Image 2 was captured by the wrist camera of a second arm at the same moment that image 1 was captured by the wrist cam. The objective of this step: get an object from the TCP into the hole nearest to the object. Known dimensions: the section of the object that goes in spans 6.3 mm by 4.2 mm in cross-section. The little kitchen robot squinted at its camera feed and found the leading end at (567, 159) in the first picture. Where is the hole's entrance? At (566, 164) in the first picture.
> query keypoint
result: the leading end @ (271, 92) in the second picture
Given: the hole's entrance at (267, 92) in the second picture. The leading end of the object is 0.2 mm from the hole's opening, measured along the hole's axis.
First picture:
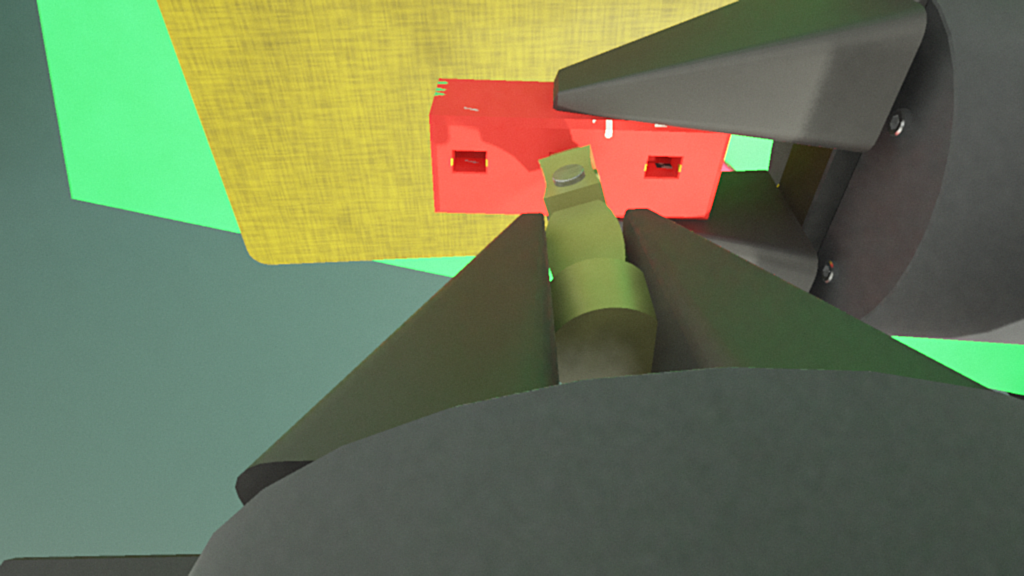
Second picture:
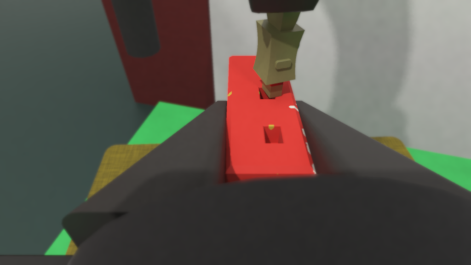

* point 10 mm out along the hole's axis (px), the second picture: (269, 65)
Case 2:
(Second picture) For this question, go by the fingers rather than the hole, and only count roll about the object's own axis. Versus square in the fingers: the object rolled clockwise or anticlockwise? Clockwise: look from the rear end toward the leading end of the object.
anticlockwise
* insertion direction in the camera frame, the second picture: [0.00, 0.74, 0.67]
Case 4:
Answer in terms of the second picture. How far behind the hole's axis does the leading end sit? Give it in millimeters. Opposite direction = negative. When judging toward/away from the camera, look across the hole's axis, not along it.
0
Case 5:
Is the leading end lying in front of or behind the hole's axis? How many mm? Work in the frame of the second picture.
0 mm
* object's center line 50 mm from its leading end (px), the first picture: (599, 315)
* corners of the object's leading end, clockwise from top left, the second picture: (261, 88), (272, 86), (281, 96), (269, 98)
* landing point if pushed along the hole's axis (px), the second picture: (271, 92)
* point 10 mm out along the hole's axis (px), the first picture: (570, 188)
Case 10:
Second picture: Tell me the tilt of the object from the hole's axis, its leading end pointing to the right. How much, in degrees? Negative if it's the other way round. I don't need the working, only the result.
-0.9
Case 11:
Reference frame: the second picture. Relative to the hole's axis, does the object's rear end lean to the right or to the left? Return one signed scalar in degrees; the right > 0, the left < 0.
+0.9
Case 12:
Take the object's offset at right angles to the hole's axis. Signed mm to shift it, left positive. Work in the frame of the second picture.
1 mm
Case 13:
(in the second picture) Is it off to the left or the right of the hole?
right
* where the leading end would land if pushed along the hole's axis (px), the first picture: (567, 158)
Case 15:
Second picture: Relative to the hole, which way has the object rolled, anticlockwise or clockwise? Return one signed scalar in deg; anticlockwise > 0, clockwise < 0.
+19.5
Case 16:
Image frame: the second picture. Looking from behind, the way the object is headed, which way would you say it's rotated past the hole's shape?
Counterclockwise.
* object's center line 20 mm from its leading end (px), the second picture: (278, 33)
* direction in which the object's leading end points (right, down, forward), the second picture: [-0.01, 0.73, 0.68]
